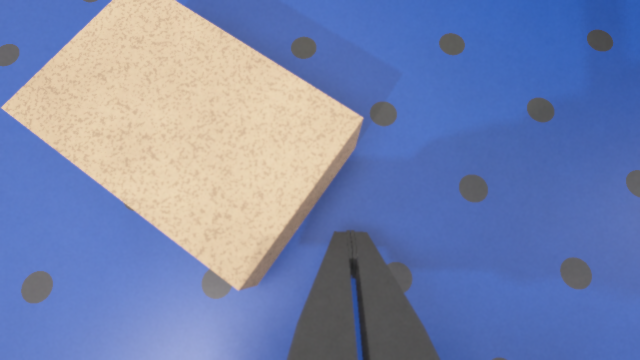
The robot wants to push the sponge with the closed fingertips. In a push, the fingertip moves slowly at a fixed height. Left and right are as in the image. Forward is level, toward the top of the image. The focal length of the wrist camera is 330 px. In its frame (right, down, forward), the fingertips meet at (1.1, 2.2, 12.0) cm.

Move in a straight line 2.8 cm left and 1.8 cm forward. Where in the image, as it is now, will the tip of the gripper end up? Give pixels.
(273, 192)

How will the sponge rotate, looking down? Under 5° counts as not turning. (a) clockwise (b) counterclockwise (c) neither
c
